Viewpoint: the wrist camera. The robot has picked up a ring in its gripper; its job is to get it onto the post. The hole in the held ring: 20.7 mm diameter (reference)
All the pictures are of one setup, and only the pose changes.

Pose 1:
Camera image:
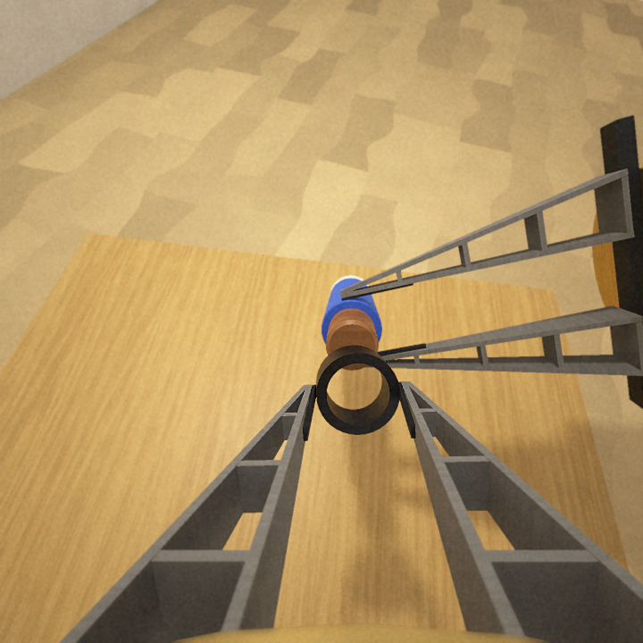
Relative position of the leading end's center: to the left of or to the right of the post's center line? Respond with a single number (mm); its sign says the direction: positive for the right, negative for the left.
+0.2

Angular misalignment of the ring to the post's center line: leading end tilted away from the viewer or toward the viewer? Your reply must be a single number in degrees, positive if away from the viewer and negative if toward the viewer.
+7

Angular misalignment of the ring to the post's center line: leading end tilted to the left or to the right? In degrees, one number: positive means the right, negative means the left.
-5
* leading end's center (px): x=353, y=382

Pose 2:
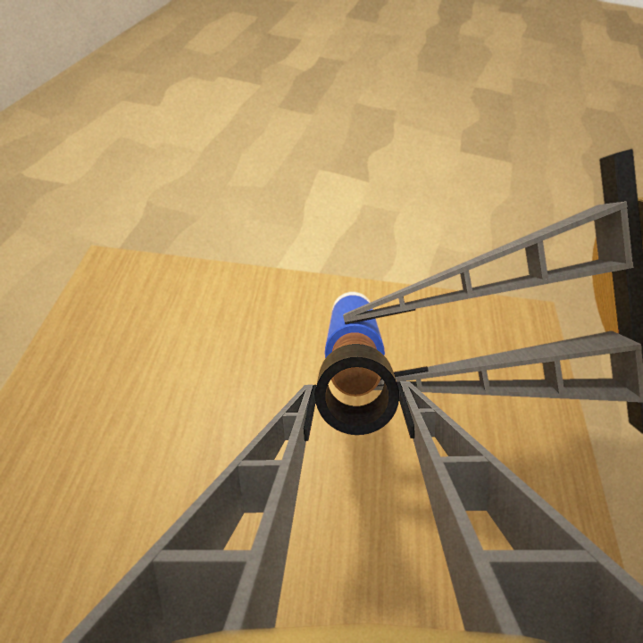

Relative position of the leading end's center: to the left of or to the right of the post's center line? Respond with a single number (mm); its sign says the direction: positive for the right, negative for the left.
0.0

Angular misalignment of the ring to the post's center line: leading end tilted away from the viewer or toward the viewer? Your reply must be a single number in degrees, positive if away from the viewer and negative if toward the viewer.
0

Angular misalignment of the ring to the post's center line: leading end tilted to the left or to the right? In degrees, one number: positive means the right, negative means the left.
0
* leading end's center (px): x=355, y=379

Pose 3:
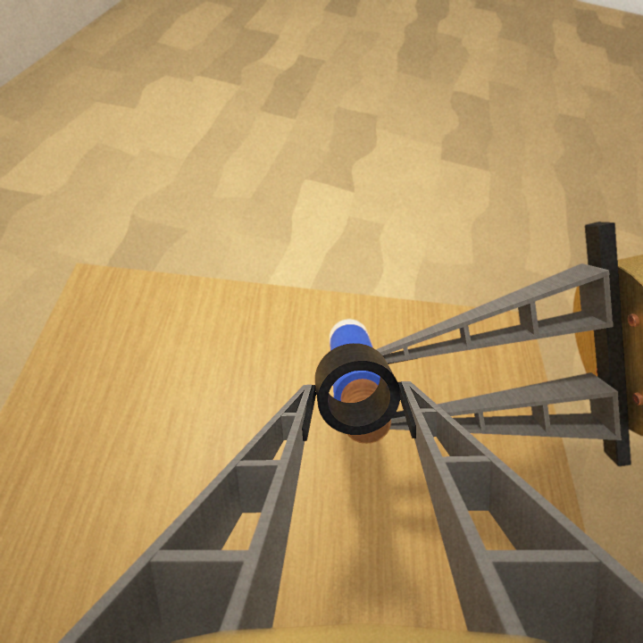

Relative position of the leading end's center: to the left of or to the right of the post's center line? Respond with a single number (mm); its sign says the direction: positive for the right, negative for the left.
-2.2

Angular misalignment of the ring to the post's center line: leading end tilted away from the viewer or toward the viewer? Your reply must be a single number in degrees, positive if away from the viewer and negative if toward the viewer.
-4

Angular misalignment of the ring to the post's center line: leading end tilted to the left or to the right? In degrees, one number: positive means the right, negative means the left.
-4
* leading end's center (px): x=352, y=377
